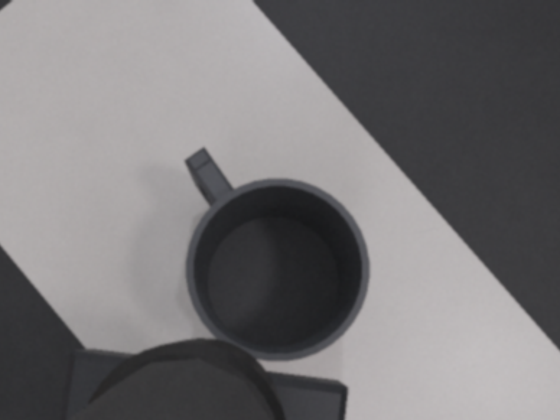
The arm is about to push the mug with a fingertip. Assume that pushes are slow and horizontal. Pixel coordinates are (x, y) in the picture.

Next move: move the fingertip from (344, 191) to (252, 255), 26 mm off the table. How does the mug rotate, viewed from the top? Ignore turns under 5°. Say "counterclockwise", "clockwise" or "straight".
counterclockwise
